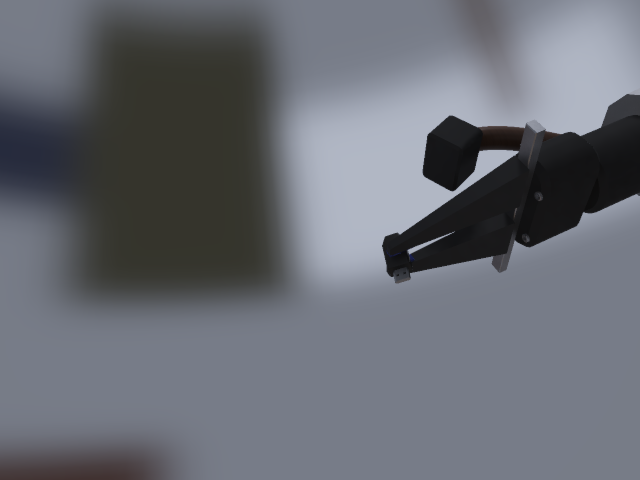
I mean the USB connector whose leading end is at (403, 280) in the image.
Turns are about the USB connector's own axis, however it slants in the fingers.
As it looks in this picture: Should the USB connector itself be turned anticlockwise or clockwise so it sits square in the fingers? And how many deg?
Clockwise, 16 degrees
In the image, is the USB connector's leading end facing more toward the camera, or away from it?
Toward
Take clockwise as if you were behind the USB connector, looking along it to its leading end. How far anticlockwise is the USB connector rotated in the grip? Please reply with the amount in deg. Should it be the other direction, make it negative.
-16
